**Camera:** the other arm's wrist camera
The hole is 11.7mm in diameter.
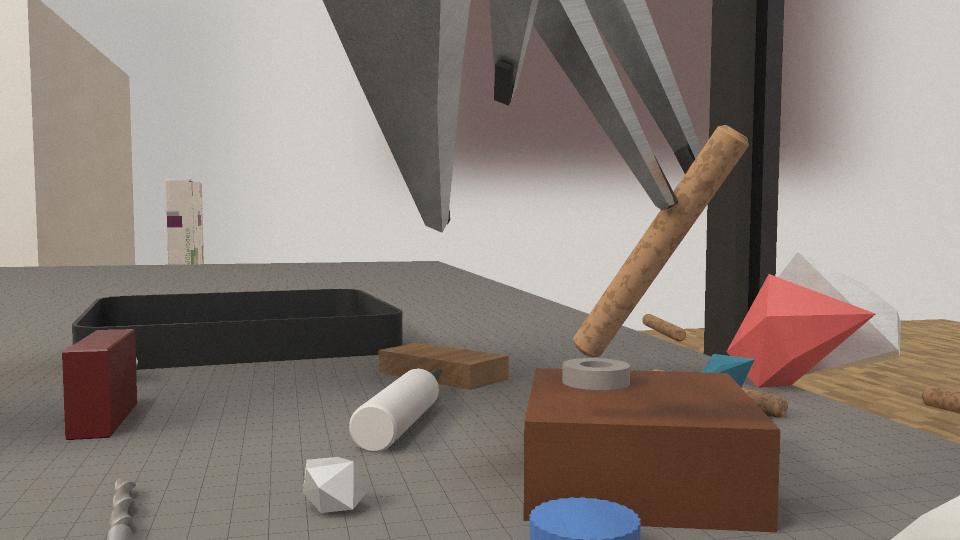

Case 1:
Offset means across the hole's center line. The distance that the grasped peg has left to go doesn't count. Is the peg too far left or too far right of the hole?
left
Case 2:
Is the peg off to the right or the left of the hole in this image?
The left
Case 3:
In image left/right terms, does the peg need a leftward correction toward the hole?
No
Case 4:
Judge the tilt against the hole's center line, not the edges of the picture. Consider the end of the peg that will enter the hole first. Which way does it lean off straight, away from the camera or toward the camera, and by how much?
Away from the camera, 13°
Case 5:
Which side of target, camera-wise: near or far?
Near.
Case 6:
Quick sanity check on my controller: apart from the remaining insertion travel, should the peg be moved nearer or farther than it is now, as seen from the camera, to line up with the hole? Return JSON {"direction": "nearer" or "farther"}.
{"direction": "farther"}
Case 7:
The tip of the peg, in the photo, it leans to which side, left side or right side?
left
